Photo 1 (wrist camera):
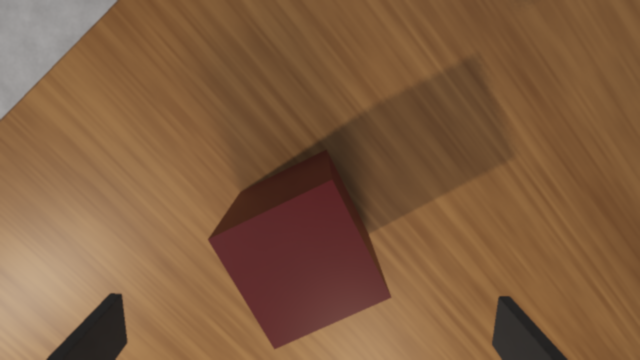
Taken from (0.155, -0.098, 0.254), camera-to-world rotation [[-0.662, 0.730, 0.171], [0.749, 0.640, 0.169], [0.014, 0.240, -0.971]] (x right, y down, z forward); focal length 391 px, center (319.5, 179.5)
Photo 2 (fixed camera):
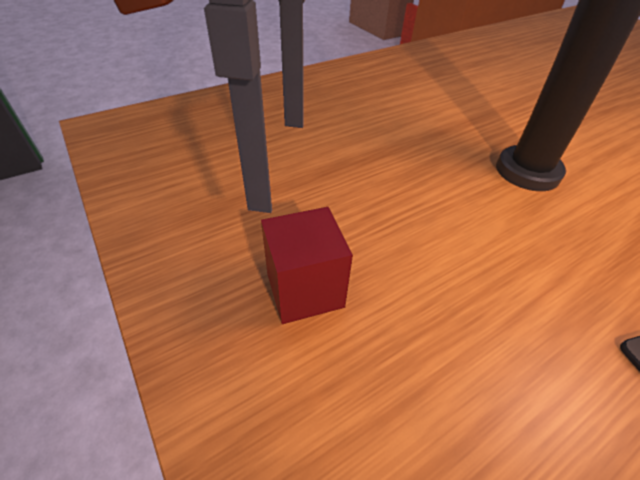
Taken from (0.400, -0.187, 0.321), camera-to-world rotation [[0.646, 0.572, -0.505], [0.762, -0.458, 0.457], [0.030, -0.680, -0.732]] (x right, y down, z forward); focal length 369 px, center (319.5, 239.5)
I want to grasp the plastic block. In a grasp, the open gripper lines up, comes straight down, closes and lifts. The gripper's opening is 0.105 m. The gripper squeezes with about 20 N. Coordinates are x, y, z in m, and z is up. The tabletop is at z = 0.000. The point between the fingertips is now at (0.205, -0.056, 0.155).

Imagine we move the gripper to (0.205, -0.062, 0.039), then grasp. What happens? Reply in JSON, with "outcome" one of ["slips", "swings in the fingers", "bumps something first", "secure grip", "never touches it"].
{"outcome": "slips"}

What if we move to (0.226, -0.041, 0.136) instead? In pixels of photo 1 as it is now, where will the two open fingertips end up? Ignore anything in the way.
(152, 351) and (455, 352)

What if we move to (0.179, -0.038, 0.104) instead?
(257, 226) and (515, 229)

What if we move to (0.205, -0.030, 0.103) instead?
(234, 282) and (481, 284)

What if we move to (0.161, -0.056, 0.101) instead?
(253, 164) and (514, 167)

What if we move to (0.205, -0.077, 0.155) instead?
(61, 271) and (441, 274)

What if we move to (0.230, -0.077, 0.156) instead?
(11, 336) and (383, 338)

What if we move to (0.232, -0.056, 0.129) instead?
(116, 325) and (408, 327)
